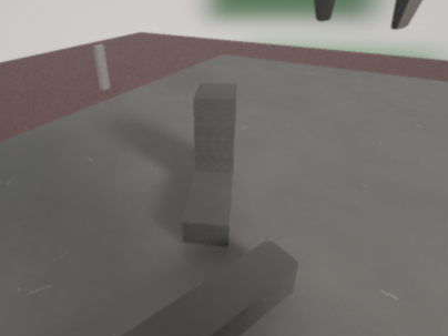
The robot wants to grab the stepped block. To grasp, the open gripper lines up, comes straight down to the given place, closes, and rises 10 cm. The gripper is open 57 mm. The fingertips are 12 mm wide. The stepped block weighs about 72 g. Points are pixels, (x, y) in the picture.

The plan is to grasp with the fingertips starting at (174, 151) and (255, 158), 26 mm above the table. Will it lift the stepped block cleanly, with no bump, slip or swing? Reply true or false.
true
